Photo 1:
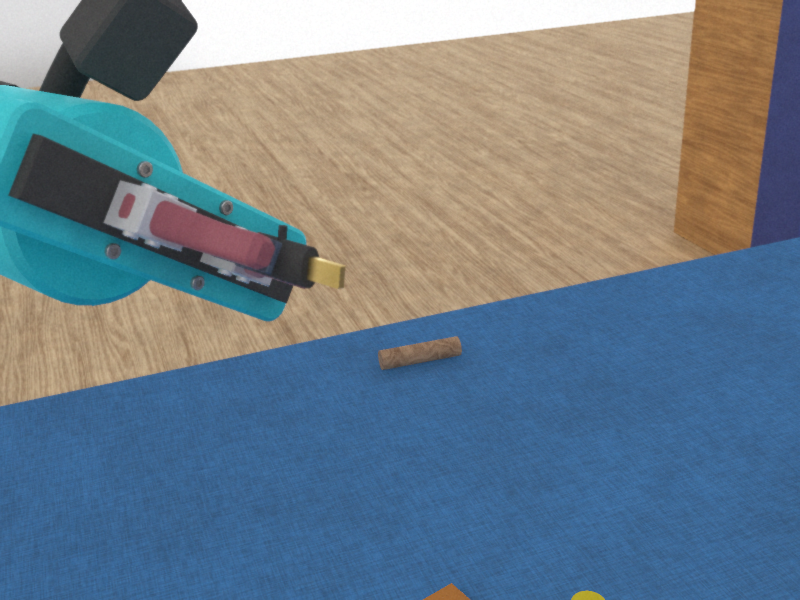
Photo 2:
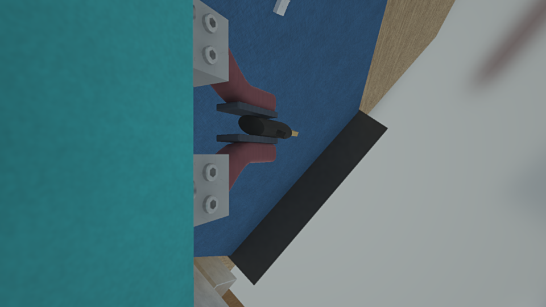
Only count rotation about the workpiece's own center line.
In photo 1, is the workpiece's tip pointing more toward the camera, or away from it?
toward
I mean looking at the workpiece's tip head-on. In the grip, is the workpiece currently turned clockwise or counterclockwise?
counterclockwise
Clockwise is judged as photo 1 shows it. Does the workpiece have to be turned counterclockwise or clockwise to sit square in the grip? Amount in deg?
22.2° clockwise
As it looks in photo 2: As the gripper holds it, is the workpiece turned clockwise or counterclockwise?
clockwise
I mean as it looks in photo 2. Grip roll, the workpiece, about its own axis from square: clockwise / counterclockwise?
clockwise
